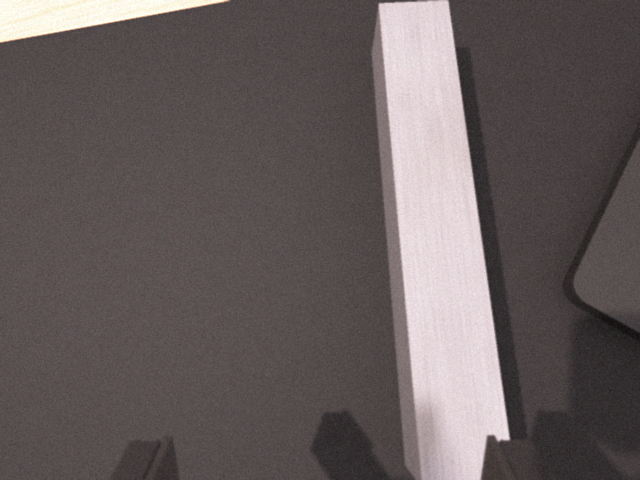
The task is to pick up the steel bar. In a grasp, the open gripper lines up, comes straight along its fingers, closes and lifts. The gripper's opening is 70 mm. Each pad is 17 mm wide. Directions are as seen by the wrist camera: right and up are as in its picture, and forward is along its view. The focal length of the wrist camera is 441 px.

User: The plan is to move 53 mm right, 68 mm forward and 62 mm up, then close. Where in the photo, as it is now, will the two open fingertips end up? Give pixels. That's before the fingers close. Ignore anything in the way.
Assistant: (372, 212) and (554, 210)

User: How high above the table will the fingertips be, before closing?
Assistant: 20 mm

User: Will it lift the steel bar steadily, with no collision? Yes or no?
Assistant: Yes

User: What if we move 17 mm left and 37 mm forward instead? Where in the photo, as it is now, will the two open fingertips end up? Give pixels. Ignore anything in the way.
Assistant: (161, 404) and (384, 403)

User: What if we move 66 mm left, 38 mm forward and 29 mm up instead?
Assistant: (6, 312) and (226, 311)

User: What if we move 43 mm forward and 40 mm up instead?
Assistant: (219, 276) and (432, 274)
